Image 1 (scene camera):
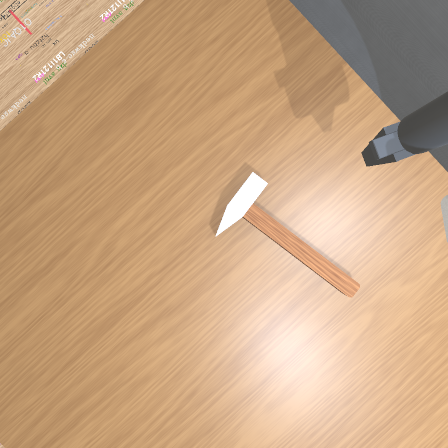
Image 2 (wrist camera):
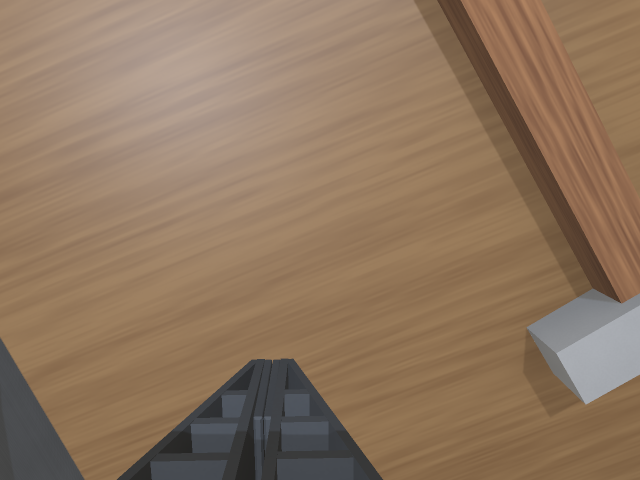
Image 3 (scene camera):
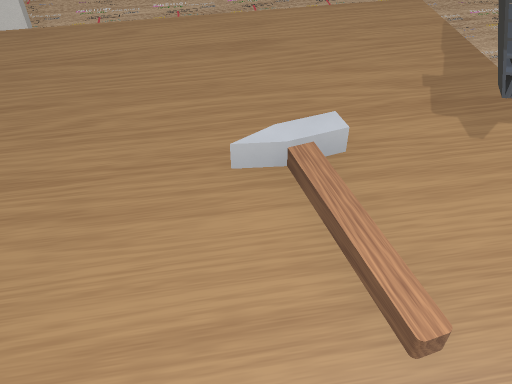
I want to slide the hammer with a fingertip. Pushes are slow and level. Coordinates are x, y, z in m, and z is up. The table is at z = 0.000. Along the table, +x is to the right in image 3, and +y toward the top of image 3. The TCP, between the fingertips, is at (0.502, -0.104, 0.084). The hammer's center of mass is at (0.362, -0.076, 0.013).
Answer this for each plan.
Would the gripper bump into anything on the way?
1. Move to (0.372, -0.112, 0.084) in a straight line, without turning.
No
